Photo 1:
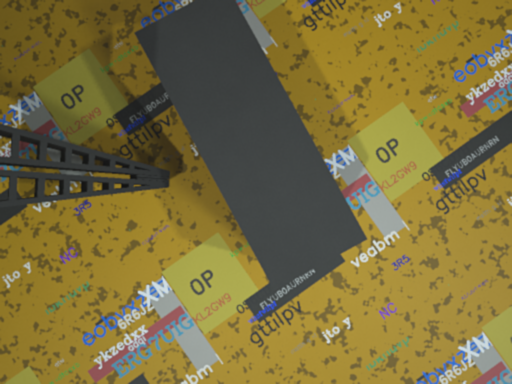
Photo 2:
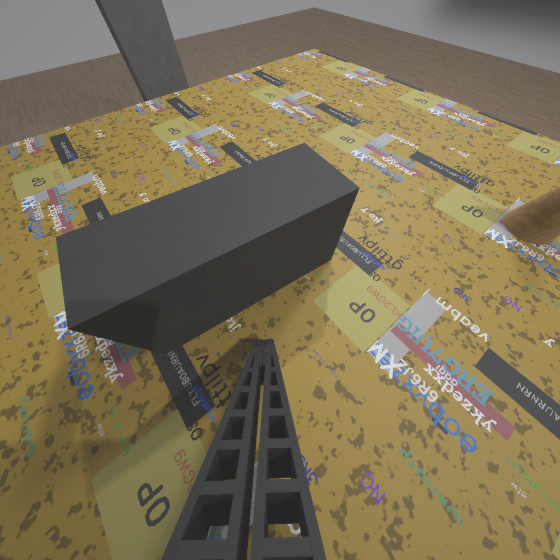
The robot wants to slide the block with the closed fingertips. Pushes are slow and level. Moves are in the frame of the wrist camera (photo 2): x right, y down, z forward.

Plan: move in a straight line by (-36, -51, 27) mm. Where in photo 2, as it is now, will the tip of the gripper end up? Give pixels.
(221, 269)

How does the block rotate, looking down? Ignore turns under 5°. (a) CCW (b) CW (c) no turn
b

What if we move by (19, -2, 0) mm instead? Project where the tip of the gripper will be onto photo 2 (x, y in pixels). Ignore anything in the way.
(295, 345)
